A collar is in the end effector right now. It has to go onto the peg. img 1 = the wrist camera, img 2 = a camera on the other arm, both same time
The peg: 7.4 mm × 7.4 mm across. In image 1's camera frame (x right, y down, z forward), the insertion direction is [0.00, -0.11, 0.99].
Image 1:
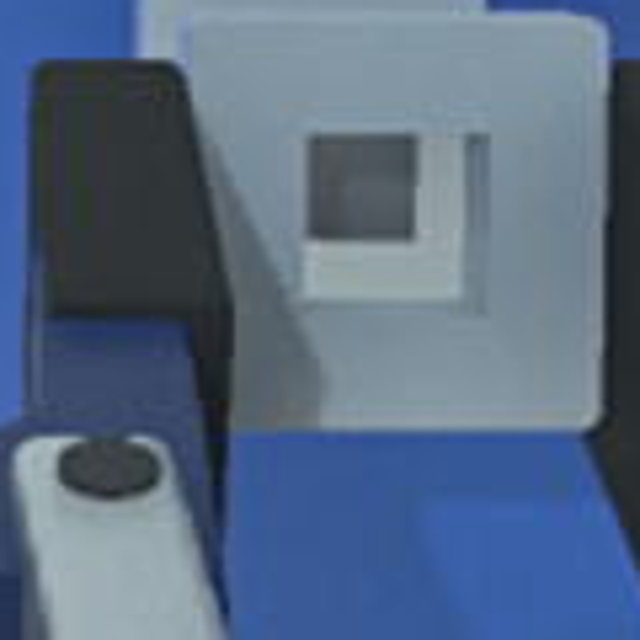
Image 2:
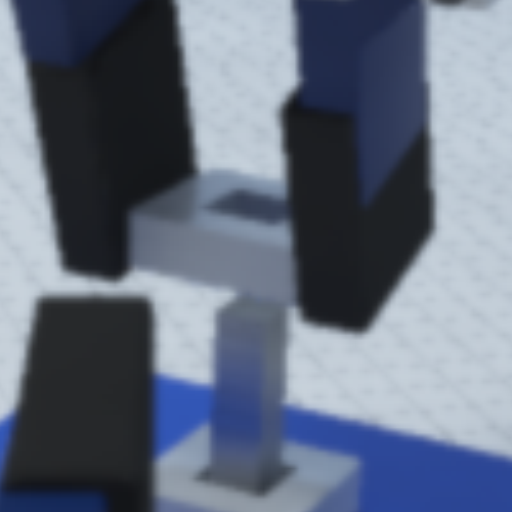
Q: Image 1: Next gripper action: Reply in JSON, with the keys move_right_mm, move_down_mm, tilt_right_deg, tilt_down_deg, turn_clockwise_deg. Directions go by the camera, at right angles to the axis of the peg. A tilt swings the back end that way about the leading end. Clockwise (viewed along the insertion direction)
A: {"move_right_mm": 0.0, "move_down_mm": -0.8, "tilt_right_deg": -2, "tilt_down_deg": 2, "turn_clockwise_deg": 1}
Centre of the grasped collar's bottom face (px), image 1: (374, 211)
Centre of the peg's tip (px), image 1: (359, 184)
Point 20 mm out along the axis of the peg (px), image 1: (411, 229)
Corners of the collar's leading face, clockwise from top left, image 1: (178, 12), (575, 12), (568, 406), (175, 408)
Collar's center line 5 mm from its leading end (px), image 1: (390, 220)
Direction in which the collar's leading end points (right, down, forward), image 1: [-0.03, -0.09, 1.00]
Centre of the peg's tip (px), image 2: (252, 307)
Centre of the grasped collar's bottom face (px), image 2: (251, 261)
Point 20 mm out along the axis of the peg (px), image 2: (258, 161)
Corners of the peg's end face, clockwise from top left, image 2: (214, 310), (240, 293), (290, 304), (265, 322)
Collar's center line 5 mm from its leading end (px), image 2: (254, 225)
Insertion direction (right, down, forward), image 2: [-0.03, 0.92, 0.38]
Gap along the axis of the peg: 7 mm
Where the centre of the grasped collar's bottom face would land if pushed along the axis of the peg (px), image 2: (249, 309)
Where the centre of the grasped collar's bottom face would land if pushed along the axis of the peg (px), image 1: (358, 197)
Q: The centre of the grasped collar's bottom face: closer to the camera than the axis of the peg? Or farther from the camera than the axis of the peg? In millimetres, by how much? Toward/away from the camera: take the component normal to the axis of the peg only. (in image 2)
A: Closer, 1 mm
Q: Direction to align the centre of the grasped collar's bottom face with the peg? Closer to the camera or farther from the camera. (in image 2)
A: Farther
